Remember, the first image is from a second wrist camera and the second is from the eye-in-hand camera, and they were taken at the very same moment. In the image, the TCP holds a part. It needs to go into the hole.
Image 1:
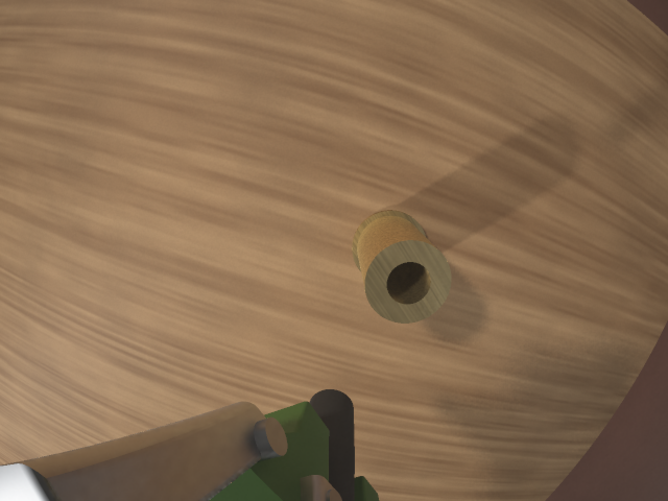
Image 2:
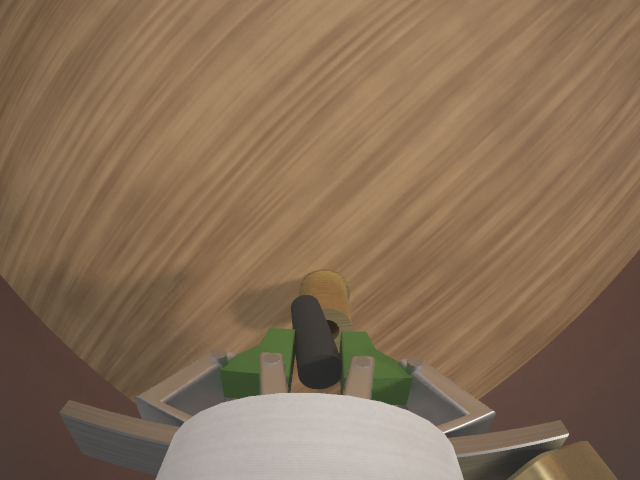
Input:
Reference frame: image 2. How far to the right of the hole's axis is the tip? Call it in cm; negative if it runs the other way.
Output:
-0.9
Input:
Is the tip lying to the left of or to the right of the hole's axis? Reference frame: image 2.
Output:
left
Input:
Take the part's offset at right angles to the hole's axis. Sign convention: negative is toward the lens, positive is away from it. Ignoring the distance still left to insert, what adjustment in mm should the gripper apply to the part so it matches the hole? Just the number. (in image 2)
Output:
31
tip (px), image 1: (331, 408)
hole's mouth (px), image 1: (409, 283)
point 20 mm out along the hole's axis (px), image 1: (423, 311)
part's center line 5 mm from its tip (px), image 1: (329, 419)
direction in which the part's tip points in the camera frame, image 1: [0.08, -0.14, 0.99]
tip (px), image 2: (305, 307)
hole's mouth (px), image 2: (325, 331)
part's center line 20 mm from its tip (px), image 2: (312, 336)
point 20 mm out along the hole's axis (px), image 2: (326, 355)
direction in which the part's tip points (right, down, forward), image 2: [-0.15, -0.32, 0.93]
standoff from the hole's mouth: 3.0 cm
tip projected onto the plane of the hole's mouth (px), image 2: (307, 275)
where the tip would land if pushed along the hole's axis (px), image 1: (332, 349)
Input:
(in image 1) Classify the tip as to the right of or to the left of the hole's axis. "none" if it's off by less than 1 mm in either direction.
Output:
left
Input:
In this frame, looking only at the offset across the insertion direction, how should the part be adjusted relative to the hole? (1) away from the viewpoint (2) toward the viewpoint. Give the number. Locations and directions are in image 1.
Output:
2
